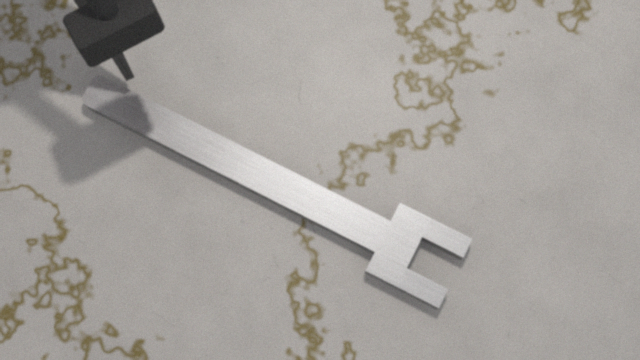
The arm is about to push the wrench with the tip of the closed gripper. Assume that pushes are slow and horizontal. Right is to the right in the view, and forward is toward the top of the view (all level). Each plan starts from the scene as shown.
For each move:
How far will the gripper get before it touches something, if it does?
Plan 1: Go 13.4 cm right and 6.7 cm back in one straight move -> All the way
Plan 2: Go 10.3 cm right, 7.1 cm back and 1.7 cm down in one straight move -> About 6.4 cm
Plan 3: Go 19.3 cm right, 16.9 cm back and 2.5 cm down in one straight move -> About 9.0 cm
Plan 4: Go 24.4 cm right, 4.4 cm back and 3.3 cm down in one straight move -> About 17.5 cm
